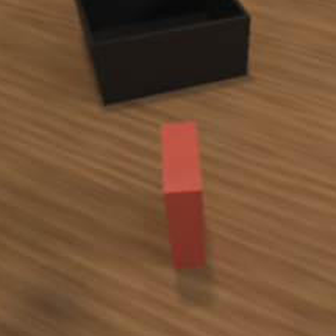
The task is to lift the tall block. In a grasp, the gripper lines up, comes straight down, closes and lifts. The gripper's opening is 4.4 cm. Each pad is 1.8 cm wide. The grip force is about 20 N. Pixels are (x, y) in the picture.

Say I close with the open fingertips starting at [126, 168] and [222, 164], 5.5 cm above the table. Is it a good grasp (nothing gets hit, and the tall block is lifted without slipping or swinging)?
Yes
